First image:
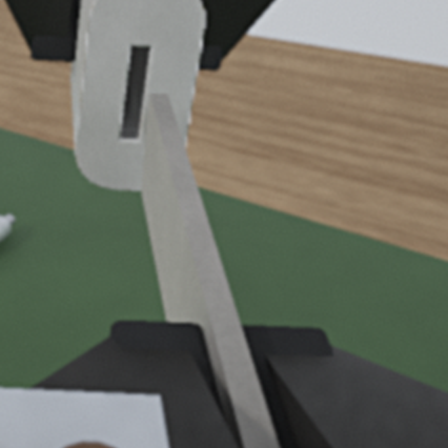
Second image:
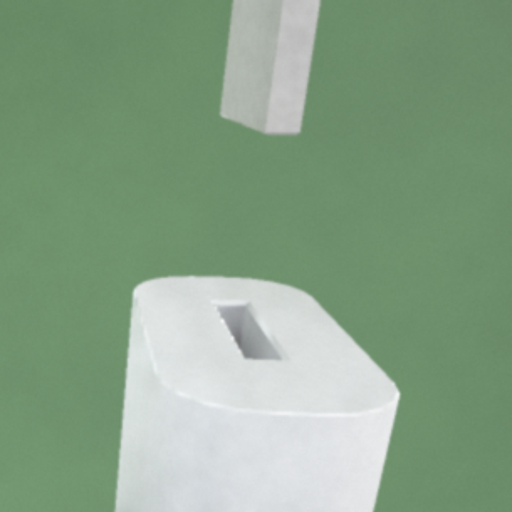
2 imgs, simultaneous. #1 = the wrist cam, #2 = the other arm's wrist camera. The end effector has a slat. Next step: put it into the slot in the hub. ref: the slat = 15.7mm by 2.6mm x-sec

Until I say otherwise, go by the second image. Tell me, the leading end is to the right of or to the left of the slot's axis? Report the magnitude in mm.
left, 1.6 mm
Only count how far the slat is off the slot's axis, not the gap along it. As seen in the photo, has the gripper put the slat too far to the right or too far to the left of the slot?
It has put it too far to the left.
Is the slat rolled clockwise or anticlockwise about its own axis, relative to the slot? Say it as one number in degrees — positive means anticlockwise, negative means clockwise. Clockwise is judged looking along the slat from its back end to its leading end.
2.6
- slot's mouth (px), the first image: [135, 94]
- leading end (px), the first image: [154, 143]
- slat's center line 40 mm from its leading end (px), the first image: [190, 288]
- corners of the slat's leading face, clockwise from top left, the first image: [149, 92], [167, 93], [158, 190], [141, 190]
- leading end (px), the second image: [255, 124]
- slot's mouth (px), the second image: [246, 327]
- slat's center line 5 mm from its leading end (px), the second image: [264, 60]
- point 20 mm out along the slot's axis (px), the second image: [279, 96]
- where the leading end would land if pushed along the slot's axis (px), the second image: [229, 323]
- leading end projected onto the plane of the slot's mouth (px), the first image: [143, 99]
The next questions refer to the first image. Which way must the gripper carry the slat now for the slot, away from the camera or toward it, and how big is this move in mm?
Toward the camera, 1.2 mm.
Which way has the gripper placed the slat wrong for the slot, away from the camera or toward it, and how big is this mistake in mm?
Away from the camera, 1.2 mm.
